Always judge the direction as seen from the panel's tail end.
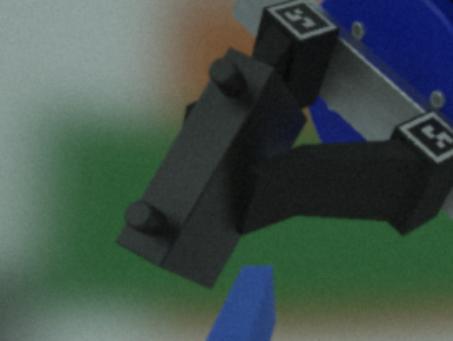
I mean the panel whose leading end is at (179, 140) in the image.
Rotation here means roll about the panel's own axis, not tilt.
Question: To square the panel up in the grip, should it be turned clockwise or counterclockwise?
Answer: counterclockwise
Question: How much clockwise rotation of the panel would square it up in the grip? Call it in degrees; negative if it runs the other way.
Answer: -17
